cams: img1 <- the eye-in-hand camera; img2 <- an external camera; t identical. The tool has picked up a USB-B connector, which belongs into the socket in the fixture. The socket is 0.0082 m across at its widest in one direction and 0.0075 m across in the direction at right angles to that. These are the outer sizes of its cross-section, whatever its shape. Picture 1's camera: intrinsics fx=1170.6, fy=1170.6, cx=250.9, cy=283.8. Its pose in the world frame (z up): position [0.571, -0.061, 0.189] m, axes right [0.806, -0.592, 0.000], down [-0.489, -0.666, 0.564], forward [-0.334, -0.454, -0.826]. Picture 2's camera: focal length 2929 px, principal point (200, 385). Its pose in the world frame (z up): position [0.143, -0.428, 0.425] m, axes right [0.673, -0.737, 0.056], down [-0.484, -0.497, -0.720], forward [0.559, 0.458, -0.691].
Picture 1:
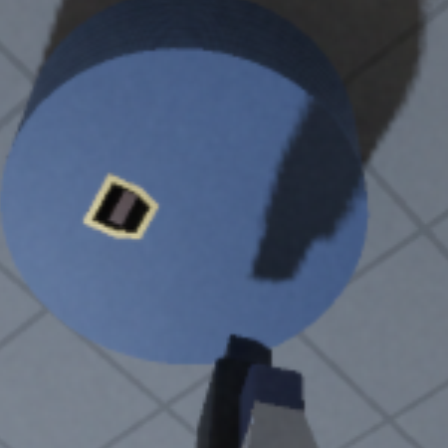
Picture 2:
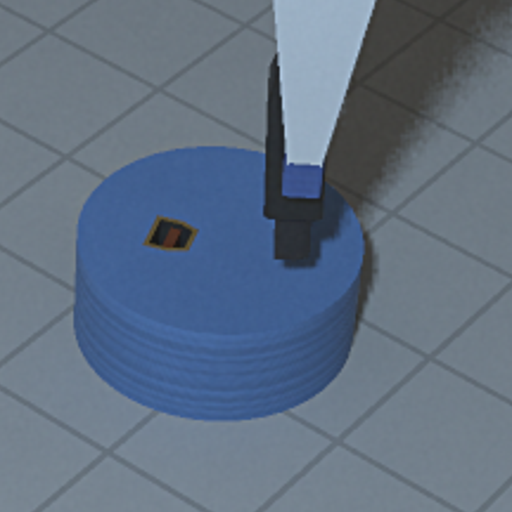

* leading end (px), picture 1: (246, 358)
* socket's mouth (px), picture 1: (122, 210)
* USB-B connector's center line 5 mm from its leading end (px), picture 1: (245, 374)
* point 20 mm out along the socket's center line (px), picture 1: (110, 279)
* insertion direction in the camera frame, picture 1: [0.00, -0.56, 0.83]
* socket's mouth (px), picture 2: (171, 235)
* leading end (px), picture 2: (291, 249)
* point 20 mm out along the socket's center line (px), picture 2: (176, 161)
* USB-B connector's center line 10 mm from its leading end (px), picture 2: (293, 209)
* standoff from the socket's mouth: 12.0 mm
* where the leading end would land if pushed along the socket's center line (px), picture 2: (287, 293)
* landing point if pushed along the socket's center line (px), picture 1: (246, 315)

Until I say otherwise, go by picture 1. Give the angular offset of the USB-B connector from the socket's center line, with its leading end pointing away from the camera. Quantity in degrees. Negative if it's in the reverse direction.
+5

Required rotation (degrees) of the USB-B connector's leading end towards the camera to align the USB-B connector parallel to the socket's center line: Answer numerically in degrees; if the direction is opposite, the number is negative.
+5

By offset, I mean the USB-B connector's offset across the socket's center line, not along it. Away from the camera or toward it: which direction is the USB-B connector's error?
Away from the camera.

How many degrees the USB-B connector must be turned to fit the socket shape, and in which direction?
14° clockwise

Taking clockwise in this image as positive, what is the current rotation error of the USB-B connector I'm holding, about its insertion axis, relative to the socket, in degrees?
-14°

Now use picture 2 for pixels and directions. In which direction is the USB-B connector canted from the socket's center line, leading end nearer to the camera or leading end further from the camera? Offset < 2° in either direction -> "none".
nearer

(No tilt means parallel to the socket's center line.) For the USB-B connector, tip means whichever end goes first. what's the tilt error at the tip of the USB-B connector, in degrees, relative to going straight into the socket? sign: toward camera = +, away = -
+5°
